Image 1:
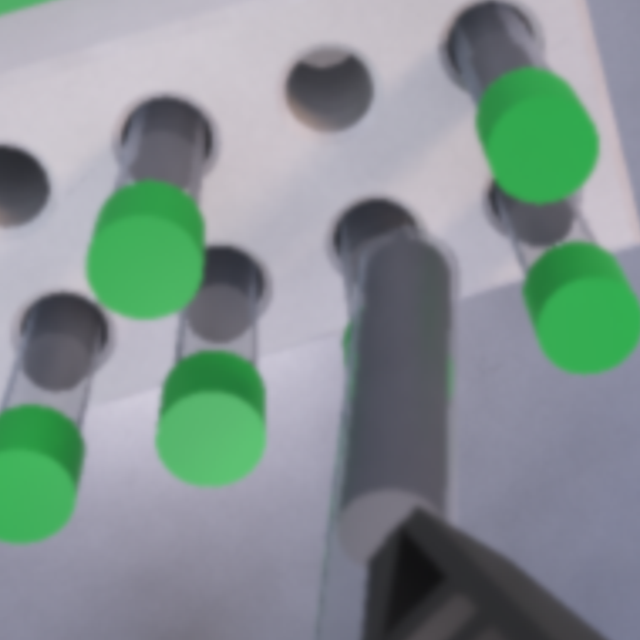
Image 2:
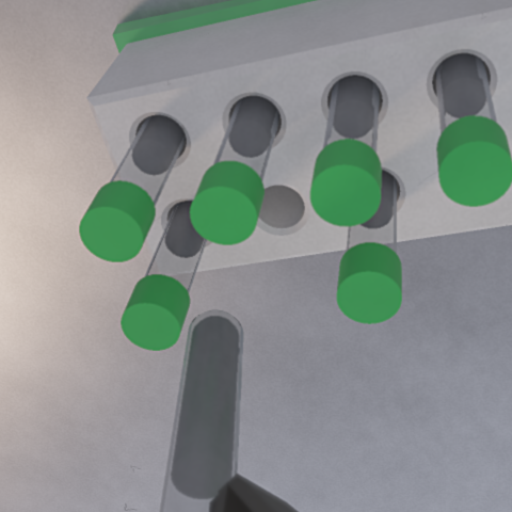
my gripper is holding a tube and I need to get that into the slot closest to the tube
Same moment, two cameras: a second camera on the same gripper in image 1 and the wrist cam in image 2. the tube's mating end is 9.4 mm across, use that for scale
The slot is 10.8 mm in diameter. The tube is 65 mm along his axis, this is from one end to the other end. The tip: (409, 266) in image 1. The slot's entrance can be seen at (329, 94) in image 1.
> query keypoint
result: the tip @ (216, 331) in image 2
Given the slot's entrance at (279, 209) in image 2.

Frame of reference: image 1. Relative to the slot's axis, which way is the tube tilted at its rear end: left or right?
left
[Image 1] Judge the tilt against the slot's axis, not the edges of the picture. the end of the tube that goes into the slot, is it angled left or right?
right
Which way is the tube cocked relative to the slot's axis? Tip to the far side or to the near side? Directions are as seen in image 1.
near side
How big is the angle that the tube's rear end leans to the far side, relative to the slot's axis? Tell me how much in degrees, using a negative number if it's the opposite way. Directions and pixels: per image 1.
6.6
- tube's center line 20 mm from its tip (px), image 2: (208, 402)
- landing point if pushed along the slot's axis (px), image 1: (376, 111)
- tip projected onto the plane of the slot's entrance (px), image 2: (253, 198)
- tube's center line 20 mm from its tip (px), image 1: (400, 396)
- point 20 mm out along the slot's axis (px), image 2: (267, 262)
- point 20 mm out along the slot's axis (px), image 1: (337, 151)
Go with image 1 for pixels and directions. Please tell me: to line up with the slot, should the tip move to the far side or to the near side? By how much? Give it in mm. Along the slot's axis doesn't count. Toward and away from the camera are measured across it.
3 mm to the near side
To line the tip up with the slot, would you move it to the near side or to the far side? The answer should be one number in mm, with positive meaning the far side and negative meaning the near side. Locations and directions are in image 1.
-3
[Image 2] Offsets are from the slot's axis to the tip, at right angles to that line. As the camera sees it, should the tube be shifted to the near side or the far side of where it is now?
the far side
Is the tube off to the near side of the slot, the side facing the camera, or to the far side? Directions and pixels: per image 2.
near
